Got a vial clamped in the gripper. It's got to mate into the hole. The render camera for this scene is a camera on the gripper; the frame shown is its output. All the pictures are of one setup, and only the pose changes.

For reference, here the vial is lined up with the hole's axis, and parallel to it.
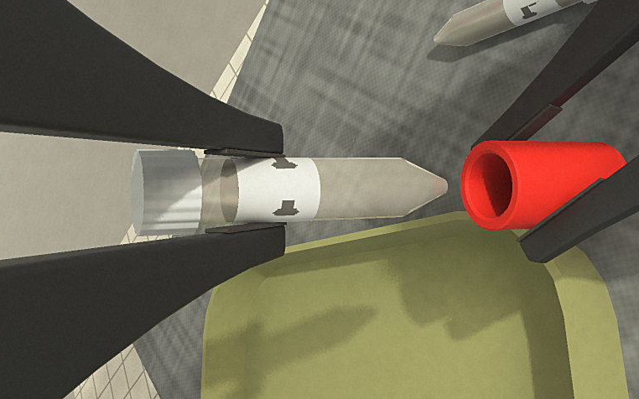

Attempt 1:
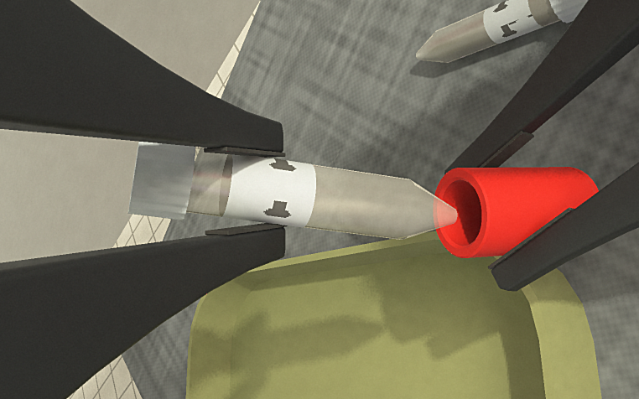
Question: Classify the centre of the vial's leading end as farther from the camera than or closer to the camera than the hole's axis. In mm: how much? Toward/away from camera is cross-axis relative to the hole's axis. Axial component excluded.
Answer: Closer, 7 mm
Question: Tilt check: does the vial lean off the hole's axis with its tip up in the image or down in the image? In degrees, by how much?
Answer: Down, 9°

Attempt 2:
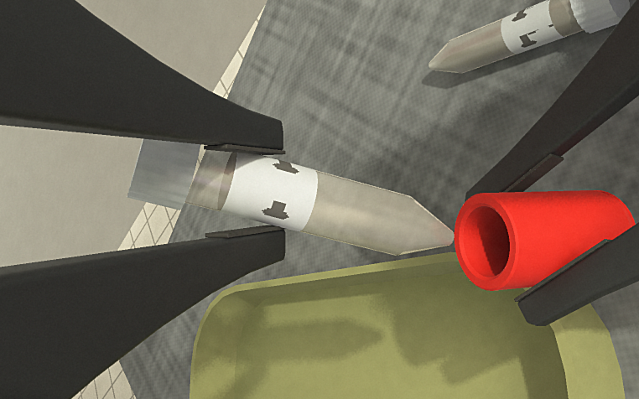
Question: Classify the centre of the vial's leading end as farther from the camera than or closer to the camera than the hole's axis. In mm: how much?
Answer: Farther, 3 mm
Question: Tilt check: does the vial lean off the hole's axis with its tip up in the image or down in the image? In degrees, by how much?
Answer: Down, 16°

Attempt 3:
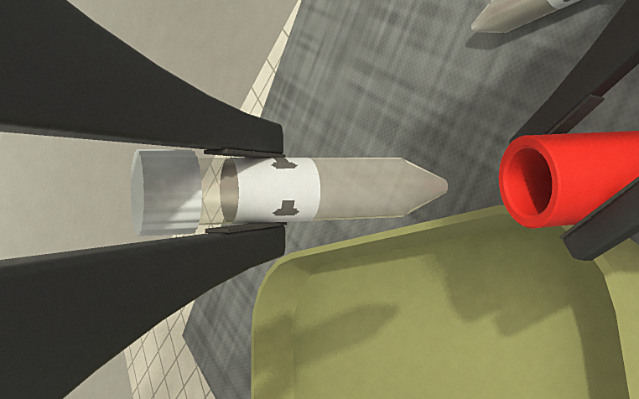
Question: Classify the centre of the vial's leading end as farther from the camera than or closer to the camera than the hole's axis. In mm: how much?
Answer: Farther, 5 mm
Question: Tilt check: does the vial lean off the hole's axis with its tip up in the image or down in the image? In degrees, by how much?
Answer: Down, 2°

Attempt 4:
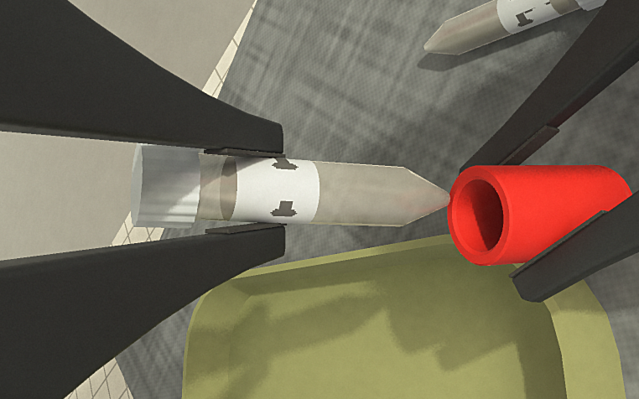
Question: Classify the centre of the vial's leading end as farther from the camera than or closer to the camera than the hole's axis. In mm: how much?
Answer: Farther, 9 mm
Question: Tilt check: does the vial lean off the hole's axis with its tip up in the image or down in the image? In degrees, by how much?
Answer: Down, 4°
